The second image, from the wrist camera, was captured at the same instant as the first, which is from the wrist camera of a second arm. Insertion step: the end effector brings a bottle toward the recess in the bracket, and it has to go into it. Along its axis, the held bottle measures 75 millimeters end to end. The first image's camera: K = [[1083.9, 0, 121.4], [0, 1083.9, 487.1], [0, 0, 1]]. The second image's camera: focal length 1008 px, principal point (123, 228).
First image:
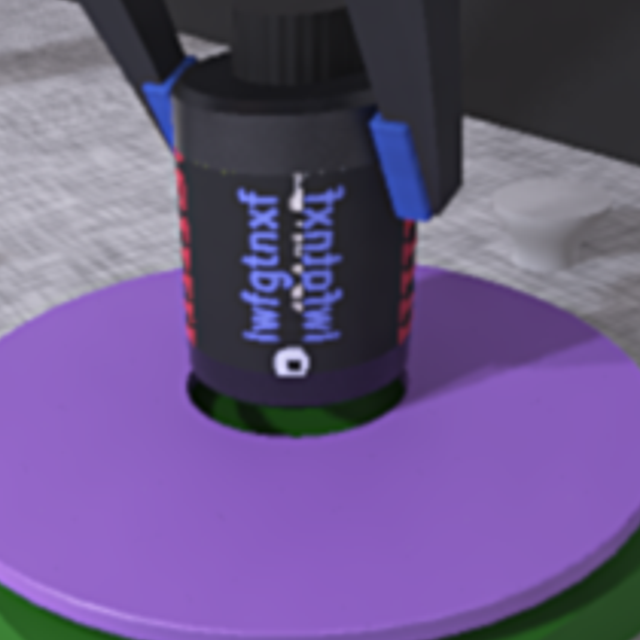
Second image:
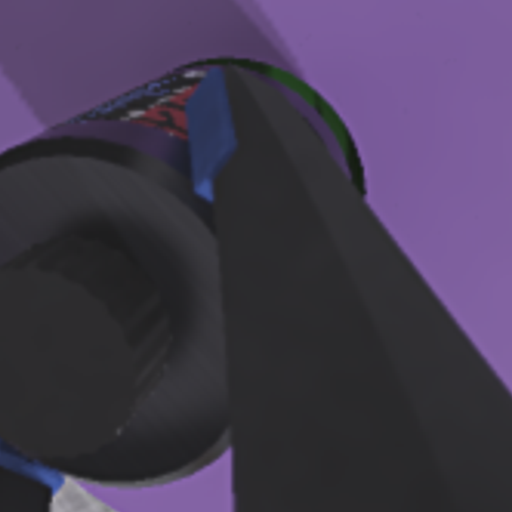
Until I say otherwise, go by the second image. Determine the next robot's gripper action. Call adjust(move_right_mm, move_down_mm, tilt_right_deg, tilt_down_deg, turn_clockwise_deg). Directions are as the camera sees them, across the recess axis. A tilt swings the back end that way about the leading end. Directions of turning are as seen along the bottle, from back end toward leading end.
adjust(0.3, 0.4, 0, 0, 0)
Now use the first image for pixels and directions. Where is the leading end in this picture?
(297, 358)
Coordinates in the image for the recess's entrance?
(295, 379)
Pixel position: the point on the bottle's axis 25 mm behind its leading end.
(297, 253)
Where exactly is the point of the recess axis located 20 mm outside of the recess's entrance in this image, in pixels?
(295, 298)
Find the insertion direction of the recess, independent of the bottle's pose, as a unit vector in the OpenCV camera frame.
[0.10, 0.82, 0.56]
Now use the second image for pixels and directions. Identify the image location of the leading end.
(220, 196)
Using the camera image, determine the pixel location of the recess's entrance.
(230, 191)
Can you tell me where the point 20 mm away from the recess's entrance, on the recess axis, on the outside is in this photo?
(197, 222)
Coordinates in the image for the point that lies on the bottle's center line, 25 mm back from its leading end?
(176, 237)
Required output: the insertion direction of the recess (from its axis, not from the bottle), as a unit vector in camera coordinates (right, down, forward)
[0.37, -0.29, 0.88]
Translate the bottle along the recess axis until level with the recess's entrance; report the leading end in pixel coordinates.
(228, 189)
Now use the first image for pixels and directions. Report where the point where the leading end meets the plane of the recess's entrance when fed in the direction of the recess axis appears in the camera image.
(297, 378)
